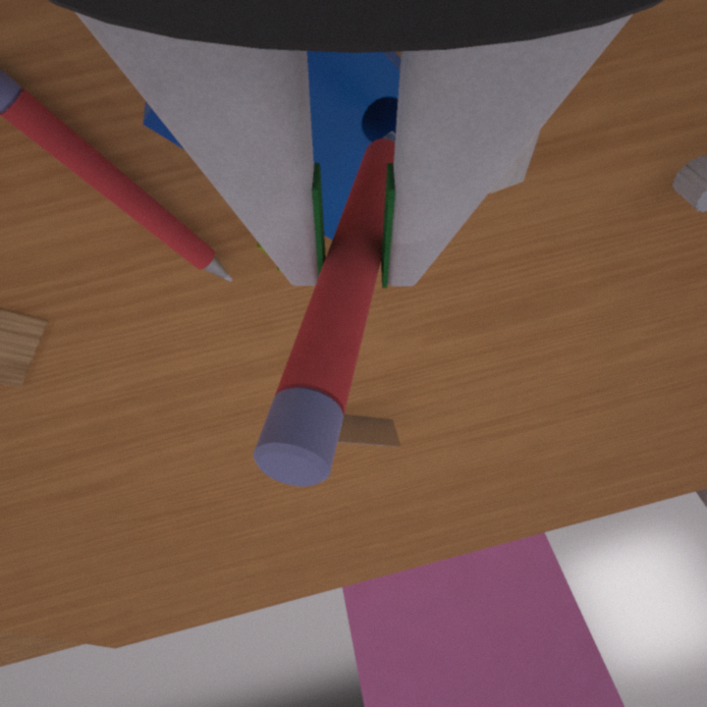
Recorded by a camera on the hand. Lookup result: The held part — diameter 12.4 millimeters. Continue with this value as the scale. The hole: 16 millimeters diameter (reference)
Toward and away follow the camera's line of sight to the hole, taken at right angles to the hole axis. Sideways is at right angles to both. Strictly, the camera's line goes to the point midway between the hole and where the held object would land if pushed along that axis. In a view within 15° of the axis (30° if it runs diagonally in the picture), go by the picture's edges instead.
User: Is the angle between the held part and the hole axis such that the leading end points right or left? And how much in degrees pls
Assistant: right, 18°
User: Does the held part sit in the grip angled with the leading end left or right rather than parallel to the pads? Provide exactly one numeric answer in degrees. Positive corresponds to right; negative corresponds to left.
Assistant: 10
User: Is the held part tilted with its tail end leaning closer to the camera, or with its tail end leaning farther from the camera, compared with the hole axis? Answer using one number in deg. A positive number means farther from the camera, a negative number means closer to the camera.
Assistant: -16
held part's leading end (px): (392, 133)
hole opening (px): (385, 122)
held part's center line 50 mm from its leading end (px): (367, 214)
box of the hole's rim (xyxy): [362, 97, 408, 145]
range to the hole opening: 17.7 cm
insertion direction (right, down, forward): [-0.21, -0.77, 0.60]
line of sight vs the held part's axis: 24°
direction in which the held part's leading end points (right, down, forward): [0.18, -0.73, 0.66]
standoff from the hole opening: 7.6 mm
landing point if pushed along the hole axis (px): (386, 122)
